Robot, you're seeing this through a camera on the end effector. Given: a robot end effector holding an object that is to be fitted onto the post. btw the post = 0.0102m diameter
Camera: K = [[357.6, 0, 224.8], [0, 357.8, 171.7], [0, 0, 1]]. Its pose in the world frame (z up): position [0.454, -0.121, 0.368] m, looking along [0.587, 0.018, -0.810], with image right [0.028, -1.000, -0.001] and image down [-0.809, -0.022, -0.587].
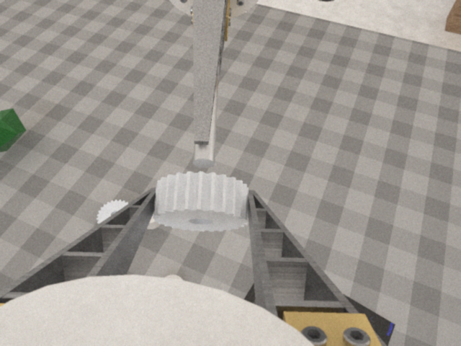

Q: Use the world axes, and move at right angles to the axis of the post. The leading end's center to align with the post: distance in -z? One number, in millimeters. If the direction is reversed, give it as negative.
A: -3.8
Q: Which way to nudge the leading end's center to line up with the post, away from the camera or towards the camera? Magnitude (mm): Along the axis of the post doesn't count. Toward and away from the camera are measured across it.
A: towards, 3.9 mm
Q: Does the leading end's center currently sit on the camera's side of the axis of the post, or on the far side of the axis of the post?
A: far side
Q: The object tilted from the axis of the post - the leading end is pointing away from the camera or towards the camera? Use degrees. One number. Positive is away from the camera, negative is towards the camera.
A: -2.5
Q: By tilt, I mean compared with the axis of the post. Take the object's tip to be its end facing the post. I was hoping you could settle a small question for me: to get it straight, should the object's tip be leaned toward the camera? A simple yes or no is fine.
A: No
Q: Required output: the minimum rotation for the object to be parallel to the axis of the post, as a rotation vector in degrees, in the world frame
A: [0, 3, 0]
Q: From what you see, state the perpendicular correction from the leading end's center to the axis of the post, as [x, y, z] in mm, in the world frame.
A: [-0.8, -0.2, 3.8]
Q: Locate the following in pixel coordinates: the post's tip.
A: [203, 163]
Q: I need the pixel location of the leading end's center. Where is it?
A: [202, 187]
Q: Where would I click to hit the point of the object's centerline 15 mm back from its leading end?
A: [200, 219]
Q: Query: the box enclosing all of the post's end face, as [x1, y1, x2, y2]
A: [193, 158, 214, 168]
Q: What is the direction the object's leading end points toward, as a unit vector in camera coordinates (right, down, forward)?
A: [0.03, -0.93, 0.36]
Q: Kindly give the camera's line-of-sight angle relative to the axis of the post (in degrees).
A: 65.0°
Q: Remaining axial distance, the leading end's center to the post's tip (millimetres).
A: 10.8 mm
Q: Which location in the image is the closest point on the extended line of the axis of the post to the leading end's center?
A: [202, 184]
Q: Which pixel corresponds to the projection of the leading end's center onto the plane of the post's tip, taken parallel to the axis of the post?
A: [203, 166]
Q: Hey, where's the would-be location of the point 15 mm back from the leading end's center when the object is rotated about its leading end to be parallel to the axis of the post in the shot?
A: [200, 219]
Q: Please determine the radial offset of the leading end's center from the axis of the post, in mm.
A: 3.9 mm
